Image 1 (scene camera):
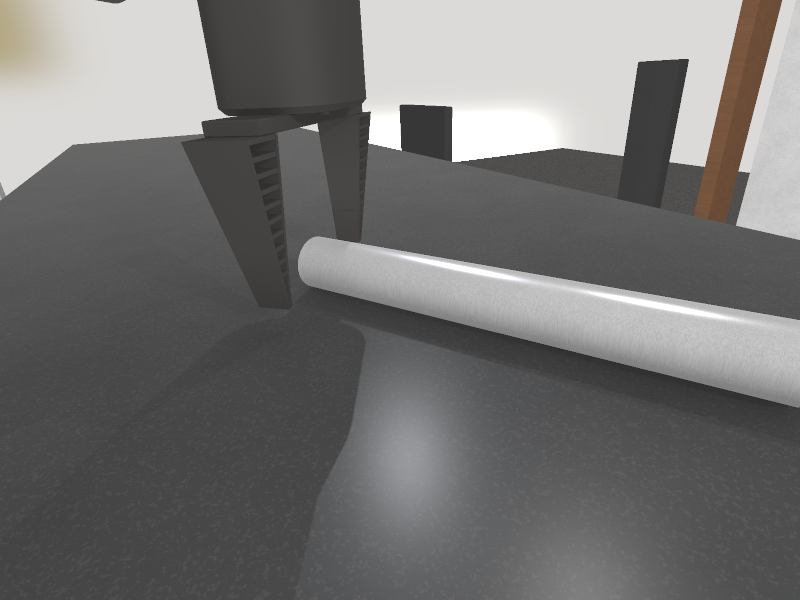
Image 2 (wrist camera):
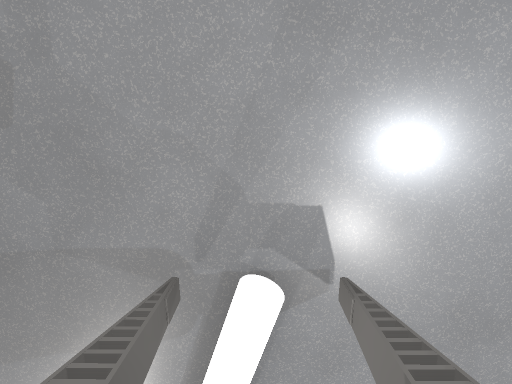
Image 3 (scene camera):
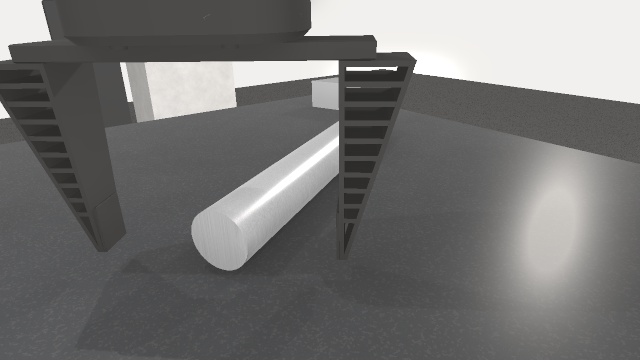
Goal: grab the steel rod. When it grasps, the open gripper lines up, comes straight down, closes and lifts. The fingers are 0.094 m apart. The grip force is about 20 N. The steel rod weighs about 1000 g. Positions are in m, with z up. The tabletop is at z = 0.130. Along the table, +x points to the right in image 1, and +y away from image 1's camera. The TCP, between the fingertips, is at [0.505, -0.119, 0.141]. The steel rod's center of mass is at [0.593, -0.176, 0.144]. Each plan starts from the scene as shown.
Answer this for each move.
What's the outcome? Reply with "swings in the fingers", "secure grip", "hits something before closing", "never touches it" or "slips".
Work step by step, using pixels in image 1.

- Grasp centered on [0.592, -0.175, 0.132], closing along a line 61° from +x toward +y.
Open fingertips: [452, 376] and [523, 284]
Their height above the table: 0.002 m
Way in: clear.
The fingers overlap it by 0.025 m from their tips.
Width at the pads: 0.028 m
Once gripped, the pads press on it head-on.
Weight: about 1000 g
Center of mass: [497, 299], 0.001 m horizontally from the middle of where it's gripped
The pads can hold that.
Answer: secure grip

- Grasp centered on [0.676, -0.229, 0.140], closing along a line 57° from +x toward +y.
Open fingertips: [787, 455] and [770, 312]
Their height above the table: 0.010 m
Way in: clear.
The fingers overlap it by 0.018 m from their tips.
Width at the pads: 0.027 m
Once gripped, the pads press on it head-on.
Weight: about 1000 g
Center of mass: [497, 299], 0.102 m horizontally from the middle of where it's gripped
That's more twist than the pads can resist.
Answer: swings in the fingers

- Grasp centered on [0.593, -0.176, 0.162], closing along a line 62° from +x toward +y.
Open fingertips: [458, 306] and [528, 231]
Their height above the table: 0.032 m
Way in: clear.
Between the pads: nothing. They close 0.004 m short of it.
Answer: never touches it

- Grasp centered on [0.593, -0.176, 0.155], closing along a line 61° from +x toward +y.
Open fingertips: [454, 324] and [527, 244]
Their height above the table: 0.025 m
Way in: clear.
The fingers overlap it by 0.003 m from their tips.
They meet a corner or a slope.
That's too steep for friction to hold.
Answer: slips

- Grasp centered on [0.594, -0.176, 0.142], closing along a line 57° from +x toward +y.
Open fingertips: [449, 354] and [534, 269]
Their height above the table: 0.012 m
Way in: clear.
The fingers overlap it by 0.016 m from their tips.
Width at the pads: 0.027 m
Once gripped, the pads press on it head-on.
Weight: about 1000 g
Center of mass: [497, 299], 0.002 m horizontally from the middle of where it's gripped
The pads can hold that.
Answer: secure grip
